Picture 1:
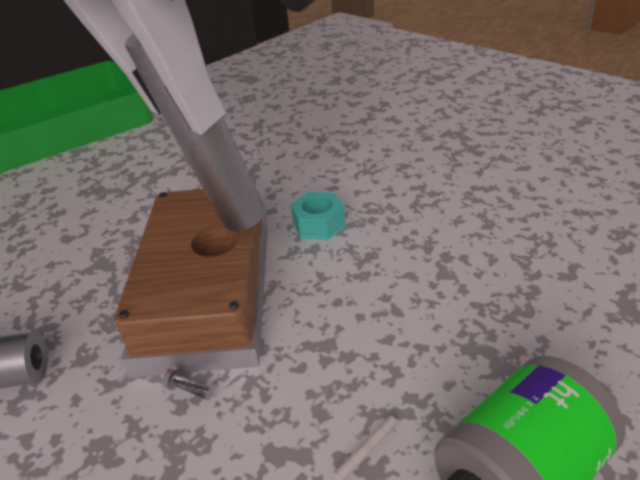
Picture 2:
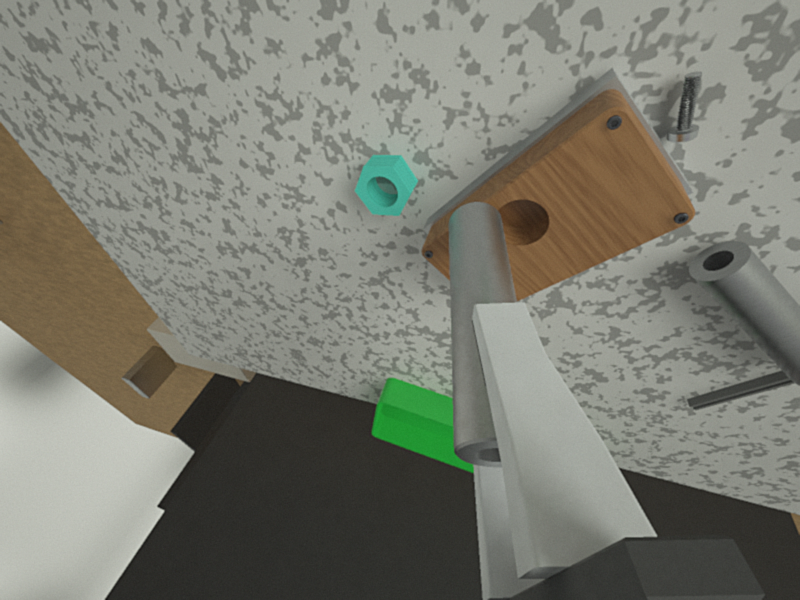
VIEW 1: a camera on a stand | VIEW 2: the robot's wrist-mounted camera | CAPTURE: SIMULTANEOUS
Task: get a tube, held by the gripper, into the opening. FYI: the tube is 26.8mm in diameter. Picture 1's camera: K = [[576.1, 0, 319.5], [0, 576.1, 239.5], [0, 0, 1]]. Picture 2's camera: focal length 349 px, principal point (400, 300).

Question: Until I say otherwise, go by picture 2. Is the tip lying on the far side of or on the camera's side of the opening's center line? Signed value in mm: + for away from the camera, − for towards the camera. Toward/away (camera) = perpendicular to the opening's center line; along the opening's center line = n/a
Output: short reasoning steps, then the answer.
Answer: Picture 2: tip at (474, 224), opening at (520, 223)
Picture 1: tip at (243, 215), opening at (214, 241)
Let g be the gap along the axis, d the offset away from picture 2's camera, and s the offset to the right in picture 2
s ≈ -22.4 mm
In picture 2 it looks 1.4 mm out along the axis: 0.53 g + 0.84 d + 0.09 s = 1.4
In picture 1 it looks 11.1 mm out along the axis: 0.81 g + 0.52 d - 0.28 s = 11.1
Solving: g = 5.6 mm, d = 0.5 mm
Final answer: +0.5

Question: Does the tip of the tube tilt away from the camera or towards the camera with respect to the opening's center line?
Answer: Towards
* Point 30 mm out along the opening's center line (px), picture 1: (204, 197)
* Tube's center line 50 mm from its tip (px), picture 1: (208, 146)
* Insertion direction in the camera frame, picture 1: [0.08, 0.79, 0.61]
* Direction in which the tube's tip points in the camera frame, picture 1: [0.28, 0.69, 0.67]
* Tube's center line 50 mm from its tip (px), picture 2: (482, 297)
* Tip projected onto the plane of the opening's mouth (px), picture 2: (476, 218)
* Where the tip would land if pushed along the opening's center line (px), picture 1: (245, 223)
